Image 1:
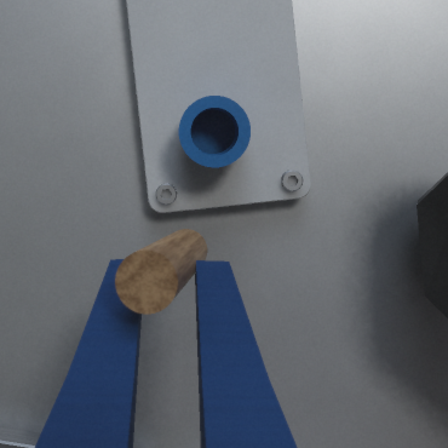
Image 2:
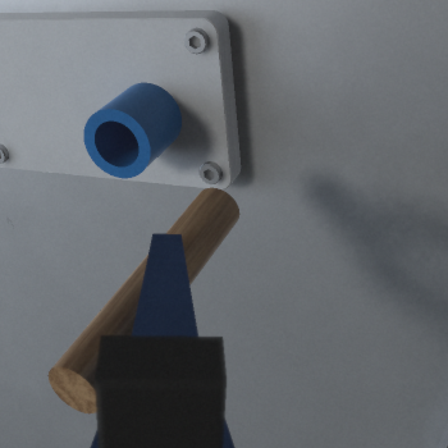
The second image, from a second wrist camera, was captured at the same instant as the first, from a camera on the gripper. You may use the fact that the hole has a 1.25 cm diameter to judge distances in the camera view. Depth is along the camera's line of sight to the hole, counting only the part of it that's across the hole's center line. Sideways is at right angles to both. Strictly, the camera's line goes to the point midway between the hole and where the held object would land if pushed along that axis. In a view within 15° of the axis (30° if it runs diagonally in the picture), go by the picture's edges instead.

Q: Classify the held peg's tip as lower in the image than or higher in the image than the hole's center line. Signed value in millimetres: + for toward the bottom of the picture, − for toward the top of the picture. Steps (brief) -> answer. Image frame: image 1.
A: Tip at (186, 250), hole at (214, 131)
Gap along the axis ≈ 7.2 mm
Pushed straight in, it lands at (186, 245)
Its miss has a component of 114.1 px toward the bottom of the picture
Scale that way ≈ 3.82 px/mm
Offset = 114.1 / 3.82 = 29.9 mm
Answer: 29.9
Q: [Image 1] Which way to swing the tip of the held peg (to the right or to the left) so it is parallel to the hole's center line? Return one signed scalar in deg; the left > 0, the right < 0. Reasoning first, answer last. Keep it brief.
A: Tip at (186, 250)
50 mm back along its center line: (153, 276)
If it were straight, that would be at (182, 297)
The difference has a component of 29.3 px to the left
At about 5.58 px/mm, that's 29.3 / 5.58 = 5.3 mm
Its rear end leans asin(5.3 / 50) = 6° that way, so its tip points to the right
Answer: 6
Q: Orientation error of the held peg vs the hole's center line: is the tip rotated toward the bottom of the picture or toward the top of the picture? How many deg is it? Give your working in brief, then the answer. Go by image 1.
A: Tip at (186, 250)
50 mm back along its center line: (153, 276)
If it were straight, that would be at (182, 297)
The difference has a component of 20.4 px toward the top of the picture
At about 5.54 px/mm, that's 20.4 / 5.54 = 3.7 mm
Its rear end leans asin(3.7 / 50) = 4° that way, so its tip points toward the bottom of the picture
Answer: 4° down
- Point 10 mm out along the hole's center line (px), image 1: (215, 131)
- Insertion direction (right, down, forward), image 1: [0.04, -0.03, 1.00]
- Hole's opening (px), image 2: (116, 144)
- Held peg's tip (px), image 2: (218, 207)
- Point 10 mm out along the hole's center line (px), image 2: (96, 161)
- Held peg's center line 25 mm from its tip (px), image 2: (165, 274)
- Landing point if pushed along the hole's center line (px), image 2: (229, 193)
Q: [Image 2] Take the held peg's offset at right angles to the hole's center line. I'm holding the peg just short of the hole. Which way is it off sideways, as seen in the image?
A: Right.
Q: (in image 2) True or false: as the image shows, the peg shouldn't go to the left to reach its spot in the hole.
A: False
